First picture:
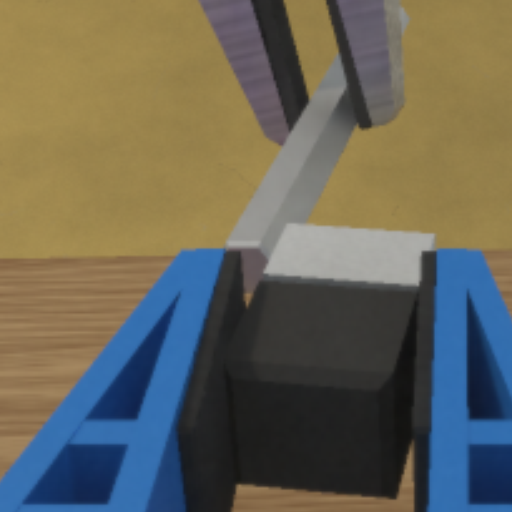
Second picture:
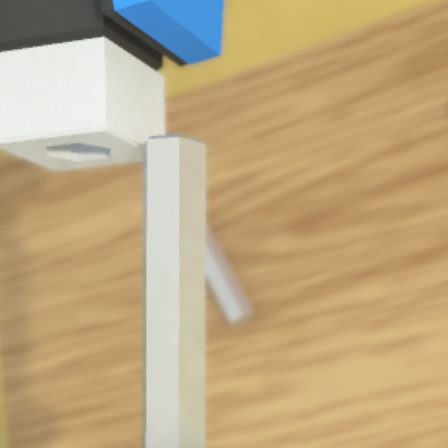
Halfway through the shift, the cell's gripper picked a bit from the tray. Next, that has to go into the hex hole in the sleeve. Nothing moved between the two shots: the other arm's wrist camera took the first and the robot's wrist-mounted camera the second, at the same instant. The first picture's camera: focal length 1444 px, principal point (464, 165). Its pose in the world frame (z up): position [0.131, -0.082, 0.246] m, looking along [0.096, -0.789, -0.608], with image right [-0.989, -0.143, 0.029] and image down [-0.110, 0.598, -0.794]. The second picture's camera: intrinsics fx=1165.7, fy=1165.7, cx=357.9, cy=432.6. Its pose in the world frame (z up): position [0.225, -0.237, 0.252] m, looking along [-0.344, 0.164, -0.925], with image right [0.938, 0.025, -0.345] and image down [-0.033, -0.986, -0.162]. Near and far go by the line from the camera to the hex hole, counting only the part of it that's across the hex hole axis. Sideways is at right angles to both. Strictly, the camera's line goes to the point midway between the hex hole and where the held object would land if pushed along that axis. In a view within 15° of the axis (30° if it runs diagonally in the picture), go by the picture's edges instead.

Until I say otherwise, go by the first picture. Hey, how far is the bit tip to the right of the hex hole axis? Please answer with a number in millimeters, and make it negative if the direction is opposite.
-11
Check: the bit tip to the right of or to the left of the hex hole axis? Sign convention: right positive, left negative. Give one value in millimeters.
-11
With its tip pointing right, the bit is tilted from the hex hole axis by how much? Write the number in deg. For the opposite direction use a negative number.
-1
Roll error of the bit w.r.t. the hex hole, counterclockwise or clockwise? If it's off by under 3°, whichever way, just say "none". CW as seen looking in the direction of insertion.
clockwise
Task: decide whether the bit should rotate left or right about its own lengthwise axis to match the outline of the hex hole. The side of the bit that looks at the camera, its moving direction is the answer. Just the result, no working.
right
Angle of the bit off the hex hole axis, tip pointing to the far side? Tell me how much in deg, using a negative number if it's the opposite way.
1
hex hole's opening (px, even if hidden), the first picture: (363, 285)
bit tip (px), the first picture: (247, 269)
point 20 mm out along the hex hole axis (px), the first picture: (399, 187)
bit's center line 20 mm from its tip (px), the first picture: (299, 174)
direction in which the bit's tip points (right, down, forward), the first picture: [-0.16, 0.47, -0.87]
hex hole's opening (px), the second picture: (78, 152)
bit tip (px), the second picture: (174, 141)
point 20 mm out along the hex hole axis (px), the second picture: (82, 333)
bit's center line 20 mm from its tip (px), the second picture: (173, 329)
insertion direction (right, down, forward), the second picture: [-0.03, -1.00, 0.02]
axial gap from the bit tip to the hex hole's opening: 0 mm
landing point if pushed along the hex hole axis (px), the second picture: (174, 139)
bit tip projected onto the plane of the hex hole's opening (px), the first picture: (246, 271)
